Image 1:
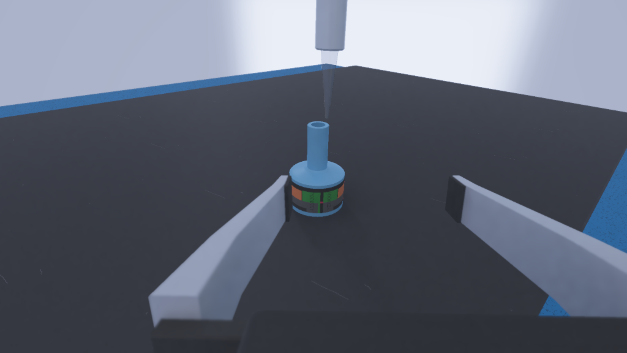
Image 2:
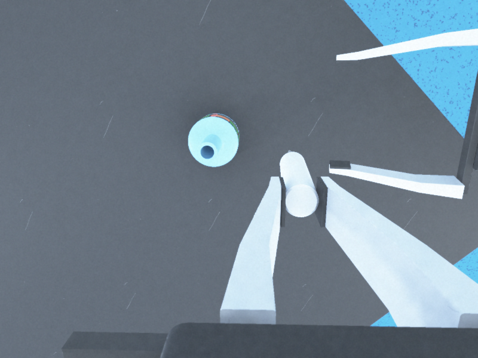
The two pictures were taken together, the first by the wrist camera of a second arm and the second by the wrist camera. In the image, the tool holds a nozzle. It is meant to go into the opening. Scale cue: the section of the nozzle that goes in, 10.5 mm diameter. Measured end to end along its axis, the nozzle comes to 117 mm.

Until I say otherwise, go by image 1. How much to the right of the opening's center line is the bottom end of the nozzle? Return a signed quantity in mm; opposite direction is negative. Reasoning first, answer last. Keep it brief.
Tip at (326, 118), opening at (318, 124)
Gap along the axis ≈ 29.5 mm
Pushed straight in, it lands at (325, 159)
Its miss has a component of 7.8 px right
Scale that way ≈ 1.27 px/mm
Offset = 7.8 / 1.27 = 6.1 mm
=> 6.1
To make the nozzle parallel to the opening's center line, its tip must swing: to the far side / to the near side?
far side
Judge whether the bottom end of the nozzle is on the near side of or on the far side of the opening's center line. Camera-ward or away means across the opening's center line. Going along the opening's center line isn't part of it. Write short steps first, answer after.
Image 1: tip at (326, 118), opening at (318, 124)
Image 2: tip at (289, 151), opening at (207, 152)
Let g be the gap along the axis, d the offset away from image 1's camera, and s the offset to the right in image 1
s ≈ 6.2 mm
In image 1 it looks 4.3 mm out along the axis: 0.95 g + 0.33 d = 4.3
In image 2 it looks 57.7 mm across the axis (right is positive): -0.84 d - 0.54 s = 57.7
Solving: g = 29.8 mm, d = -72.7 mm
=> near side
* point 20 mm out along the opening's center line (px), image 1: (318, 102)
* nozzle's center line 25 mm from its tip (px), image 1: (328, 77)
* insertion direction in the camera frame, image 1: [-0.02, 0.88, 0.48]
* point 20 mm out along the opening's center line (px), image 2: (204, 157)
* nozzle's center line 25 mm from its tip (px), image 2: (291, 158)
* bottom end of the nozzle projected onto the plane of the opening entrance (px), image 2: (286, 144)
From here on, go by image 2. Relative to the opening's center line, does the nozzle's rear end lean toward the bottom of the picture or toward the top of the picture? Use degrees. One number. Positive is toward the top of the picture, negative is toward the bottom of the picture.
0
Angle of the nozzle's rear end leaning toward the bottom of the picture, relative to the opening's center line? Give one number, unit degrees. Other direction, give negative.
0
